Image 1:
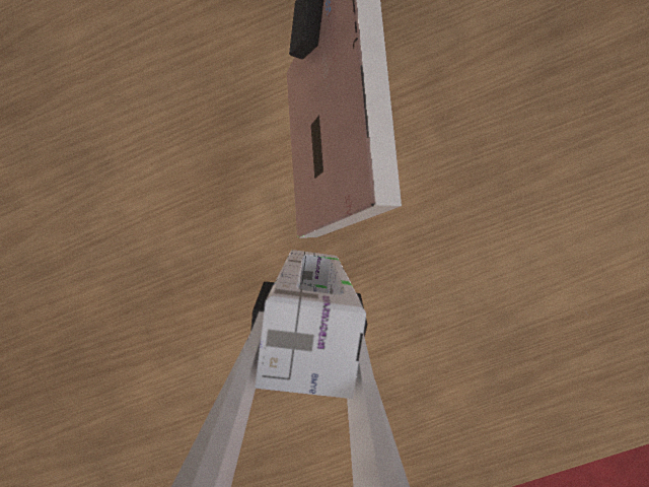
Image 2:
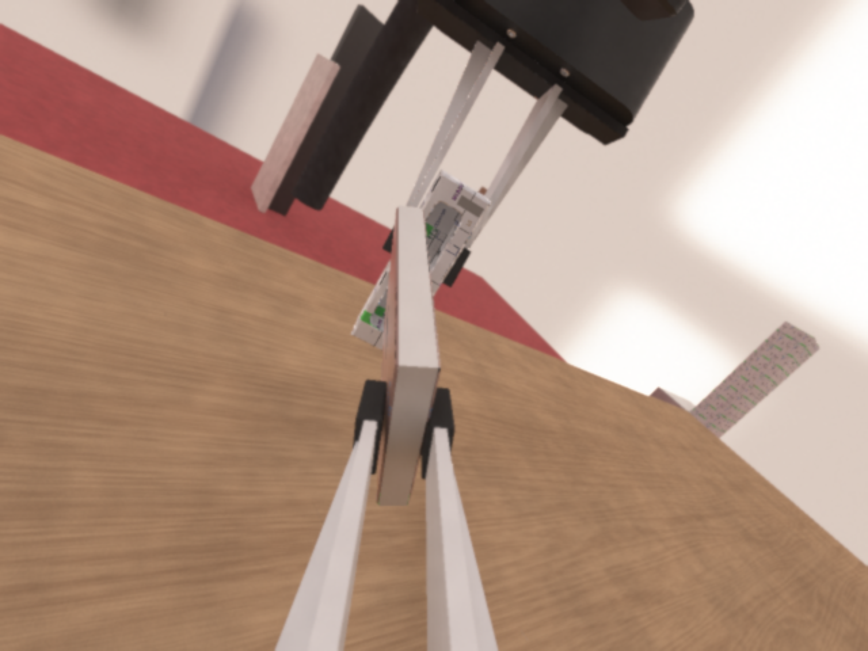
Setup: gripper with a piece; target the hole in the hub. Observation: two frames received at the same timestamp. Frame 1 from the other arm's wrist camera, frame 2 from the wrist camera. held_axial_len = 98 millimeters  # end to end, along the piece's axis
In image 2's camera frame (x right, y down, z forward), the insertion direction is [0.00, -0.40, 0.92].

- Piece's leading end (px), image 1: (338, 225)
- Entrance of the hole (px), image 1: (318, 269)
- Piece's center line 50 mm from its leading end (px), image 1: (329, 121)
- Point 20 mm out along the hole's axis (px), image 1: (324, 226)
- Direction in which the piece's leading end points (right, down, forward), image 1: [0.07, 0.99, -0.11]
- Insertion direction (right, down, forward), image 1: [-0.14, 0.98, 0.11]
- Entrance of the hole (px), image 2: (413, 272)
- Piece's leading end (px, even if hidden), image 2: (401, 278)
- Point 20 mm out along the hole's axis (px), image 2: (412, 283)
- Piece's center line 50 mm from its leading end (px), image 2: (402, 347)
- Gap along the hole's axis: 21 mm
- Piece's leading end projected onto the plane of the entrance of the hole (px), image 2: (404, 267)
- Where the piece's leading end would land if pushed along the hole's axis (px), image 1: (331, 270)

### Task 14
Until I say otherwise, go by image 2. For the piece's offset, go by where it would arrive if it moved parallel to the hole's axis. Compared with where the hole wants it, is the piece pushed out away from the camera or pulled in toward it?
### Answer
Pulled in

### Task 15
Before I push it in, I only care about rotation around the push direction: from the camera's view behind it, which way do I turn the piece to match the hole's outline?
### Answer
Clockwise

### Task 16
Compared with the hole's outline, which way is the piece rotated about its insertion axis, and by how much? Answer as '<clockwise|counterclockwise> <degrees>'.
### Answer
counterclockwise 22

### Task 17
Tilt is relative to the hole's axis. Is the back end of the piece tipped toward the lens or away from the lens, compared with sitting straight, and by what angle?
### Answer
Away from the lens, 16°

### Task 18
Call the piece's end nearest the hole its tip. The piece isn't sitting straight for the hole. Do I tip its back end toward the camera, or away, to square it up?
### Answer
Toward
